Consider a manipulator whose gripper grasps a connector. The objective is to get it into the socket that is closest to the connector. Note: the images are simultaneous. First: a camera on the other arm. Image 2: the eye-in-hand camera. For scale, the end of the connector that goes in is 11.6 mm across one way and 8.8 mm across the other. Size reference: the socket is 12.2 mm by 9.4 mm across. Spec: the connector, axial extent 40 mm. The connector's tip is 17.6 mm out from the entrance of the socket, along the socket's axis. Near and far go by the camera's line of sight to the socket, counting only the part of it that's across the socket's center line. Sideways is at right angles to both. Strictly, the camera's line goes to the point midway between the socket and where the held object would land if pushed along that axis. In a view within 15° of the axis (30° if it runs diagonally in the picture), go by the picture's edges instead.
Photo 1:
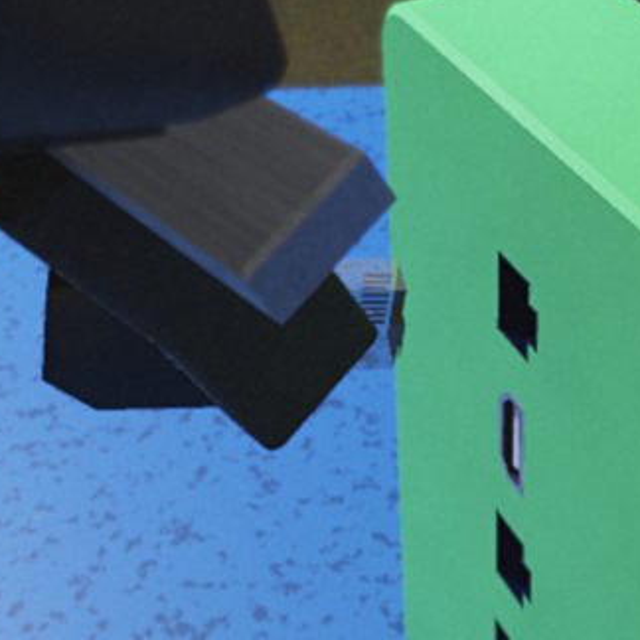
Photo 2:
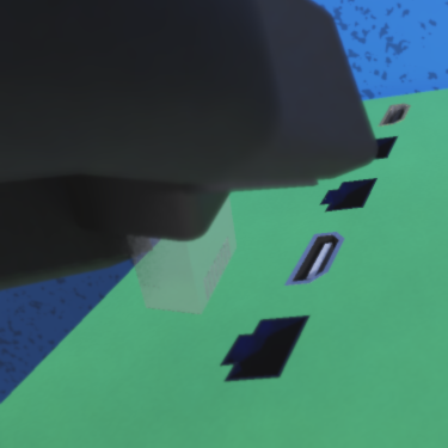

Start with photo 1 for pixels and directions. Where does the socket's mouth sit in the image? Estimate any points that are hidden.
x=513, y=306
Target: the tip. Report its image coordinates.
x=396, y=314
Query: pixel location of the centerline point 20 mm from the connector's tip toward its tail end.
x=229, y=314
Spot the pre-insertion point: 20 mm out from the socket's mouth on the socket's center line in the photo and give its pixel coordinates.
x=375, y=357
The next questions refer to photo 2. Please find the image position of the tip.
x=194, y=277
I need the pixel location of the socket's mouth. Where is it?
x=269, y=346
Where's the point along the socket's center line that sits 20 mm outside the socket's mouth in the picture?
x=224, y=230
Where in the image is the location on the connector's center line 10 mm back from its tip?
x=182, y=217
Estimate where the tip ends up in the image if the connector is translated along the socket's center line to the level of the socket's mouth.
x=239, y=382
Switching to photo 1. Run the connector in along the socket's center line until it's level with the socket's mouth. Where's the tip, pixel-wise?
x=520, y=270
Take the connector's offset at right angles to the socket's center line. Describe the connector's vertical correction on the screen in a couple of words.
Move it down
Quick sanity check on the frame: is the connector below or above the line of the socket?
Above
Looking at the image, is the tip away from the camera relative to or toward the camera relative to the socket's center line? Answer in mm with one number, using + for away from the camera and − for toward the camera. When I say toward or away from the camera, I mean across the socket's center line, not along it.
-6.0
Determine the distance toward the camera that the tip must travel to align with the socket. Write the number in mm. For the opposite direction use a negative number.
-6.0
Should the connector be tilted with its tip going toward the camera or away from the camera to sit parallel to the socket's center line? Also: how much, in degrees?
6.0° away
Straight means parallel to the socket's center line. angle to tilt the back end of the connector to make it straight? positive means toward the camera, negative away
+6.0°
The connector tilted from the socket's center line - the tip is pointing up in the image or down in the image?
down
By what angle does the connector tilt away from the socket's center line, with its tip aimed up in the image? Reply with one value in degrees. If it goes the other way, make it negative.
-18.9
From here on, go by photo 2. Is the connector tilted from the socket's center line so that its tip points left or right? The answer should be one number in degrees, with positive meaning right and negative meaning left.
-7.9
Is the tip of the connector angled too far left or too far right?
Too far left
